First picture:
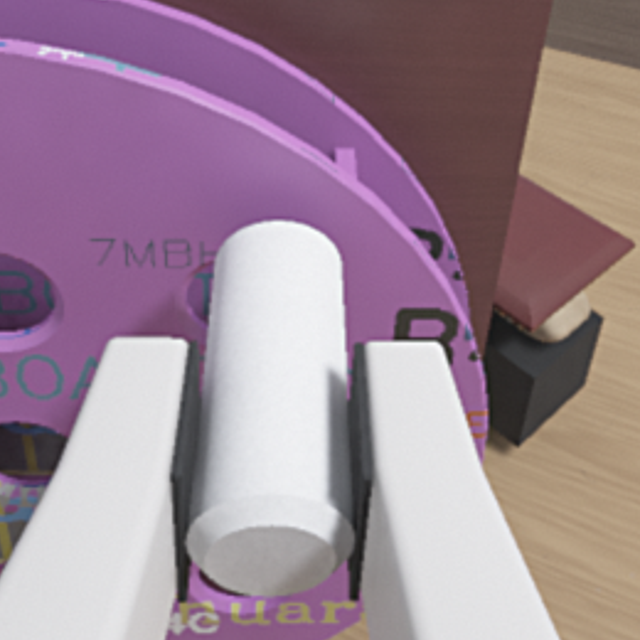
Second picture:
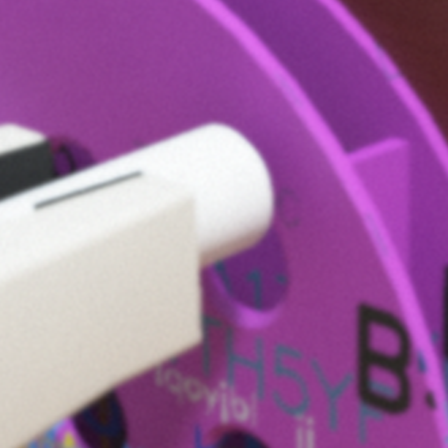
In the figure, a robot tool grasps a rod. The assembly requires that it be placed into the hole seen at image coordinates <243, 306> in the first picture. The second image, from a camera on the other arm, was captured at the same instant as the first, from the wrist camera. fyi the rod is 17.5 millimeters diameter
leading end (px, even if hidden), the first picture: (278, 258)
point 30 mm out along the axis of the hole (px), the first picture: (230, 484)
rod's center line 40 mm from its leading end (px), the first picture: (271, 532)
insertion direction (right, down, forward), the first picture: [-0.04, -0.52, 0.85]
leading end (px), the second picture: (236, 183)
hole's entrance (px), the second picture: (237, 259)
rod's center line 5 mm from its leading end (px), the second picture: (210, 193)
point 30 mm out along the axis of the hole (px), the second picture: (76, 322)
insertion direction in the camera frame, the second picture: [0.68, -0.28, 0.68]
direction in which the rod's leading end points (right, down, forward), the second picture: [0.68, -0.31, 0.67]
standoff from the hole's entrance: 4.4 mm
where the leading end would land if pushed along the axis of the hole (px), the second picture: (259, 175)
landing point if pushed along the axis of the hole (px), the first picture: (279, 237)
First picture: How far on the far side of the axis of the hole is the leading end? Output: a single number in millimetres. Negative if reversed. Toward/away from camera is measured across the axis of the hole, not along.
-14.1
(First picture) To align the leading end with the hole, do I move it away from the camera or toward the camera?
away
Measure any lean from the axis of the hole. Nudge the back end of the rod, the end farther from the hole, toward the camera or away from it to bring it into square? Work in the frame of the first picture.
Toward the camera
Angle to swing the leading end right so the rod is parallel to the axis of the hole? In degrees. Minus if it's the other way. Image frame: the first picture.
0
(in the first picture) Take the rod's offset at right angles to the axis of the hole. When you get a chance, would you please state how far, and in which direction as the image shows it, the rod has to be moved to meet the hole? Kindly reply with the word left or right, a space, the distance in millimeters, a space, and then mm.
left 4.7 mm
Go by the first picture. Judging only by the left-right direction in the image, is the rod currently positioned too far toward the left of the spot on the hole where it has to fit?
No
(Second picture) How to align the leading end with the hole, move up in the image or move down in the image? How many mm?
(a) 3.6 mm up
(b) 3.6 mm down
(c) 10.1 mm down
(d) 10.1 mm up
c
